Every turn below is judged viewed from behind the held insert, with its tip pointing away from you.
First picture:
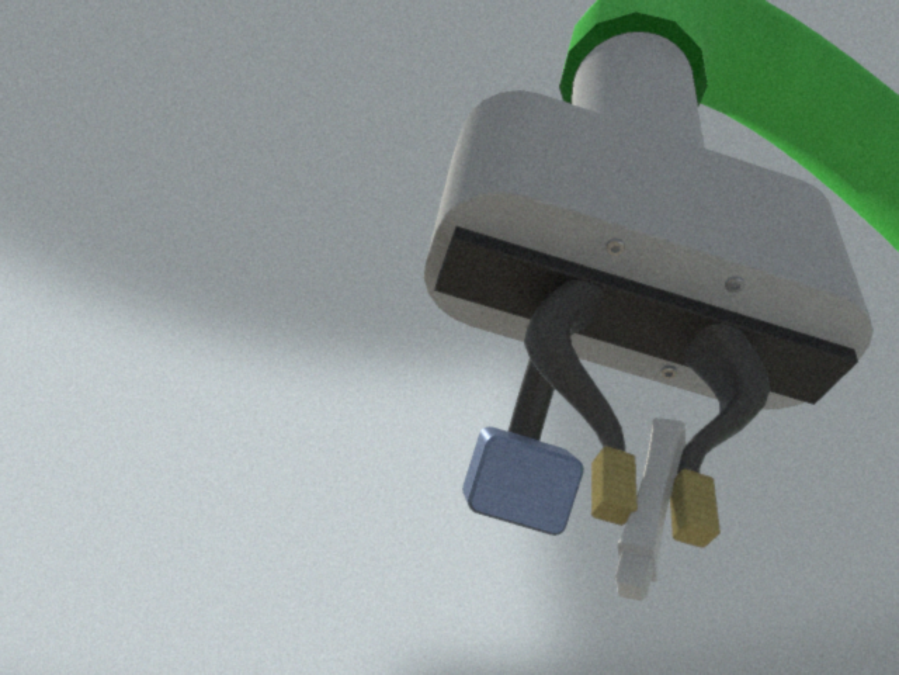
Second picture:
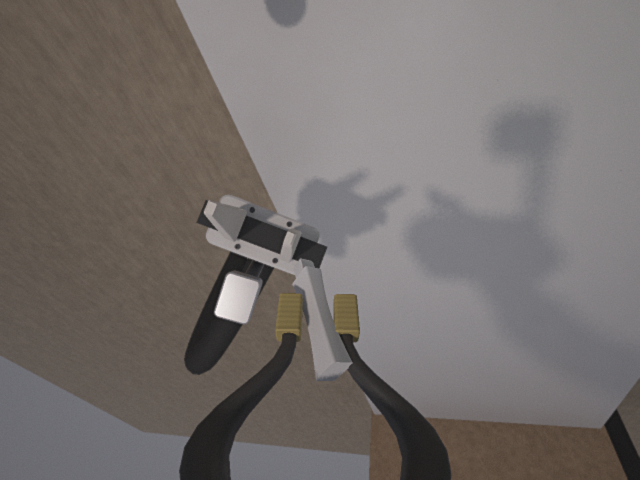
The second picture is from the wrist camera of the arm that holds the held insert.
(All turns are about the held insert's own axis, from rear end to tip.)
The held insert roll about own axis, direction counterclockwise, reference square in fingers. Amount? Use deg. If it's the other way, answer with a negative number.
-29.9
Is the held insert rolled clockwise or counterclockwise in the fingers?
clockwise
